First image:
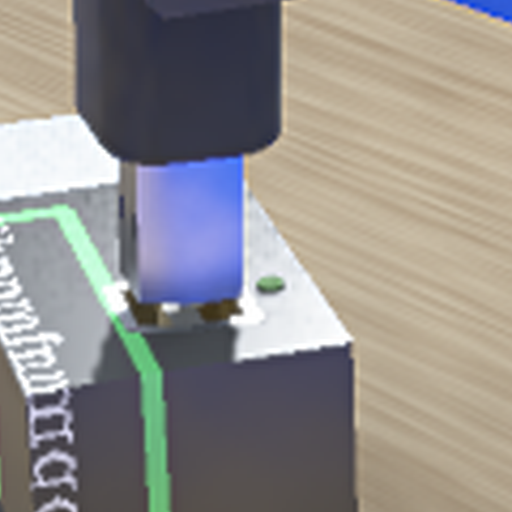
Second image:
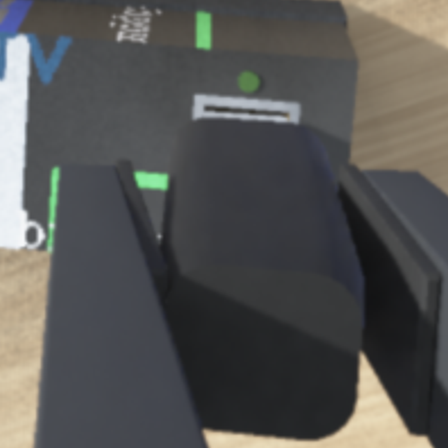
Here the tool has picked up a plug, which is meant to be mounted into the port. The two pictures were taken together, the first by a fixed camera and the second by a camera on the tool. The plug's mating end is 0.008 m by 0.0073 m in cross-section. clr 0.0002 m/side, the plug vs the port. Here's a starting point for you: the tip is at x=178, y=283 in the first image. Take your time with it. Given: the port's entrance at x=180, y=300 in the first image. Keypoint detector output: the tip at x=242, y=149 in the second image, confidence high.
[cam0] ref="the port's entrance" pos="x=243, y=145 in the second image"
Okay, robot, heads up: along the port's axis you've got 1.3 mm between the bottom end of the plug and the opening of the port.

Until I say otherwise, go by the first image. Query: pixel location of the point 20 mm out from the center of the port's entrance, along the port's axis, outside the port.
x=166, y=38
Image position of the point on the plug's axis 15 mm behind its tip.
x=177, y=86
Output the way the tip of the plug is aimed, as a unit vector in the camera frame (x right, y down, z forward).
[-0.02, 0.92, 0.39]
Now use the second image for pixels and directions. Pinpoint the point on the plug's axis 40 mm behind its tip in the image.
x=255, y=299
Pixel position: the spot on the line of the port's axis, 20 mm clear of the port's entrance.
x=249, y=216
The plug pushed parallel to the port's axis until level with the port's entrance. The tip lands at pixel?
x=242, y=145
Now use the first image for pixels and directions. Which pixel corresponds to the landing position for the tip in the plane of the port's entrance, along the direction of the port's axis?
x=179, y=300
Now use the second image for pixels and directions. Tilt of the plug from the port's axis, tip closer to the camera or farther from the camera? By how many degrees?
farther, 2.5°
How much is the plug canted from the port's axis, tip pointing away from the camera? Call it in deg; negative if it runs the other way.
2.5
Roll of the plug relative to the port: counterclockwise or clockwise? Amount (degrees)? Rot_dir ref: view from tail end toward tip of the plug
counterclockwise, 1.3°
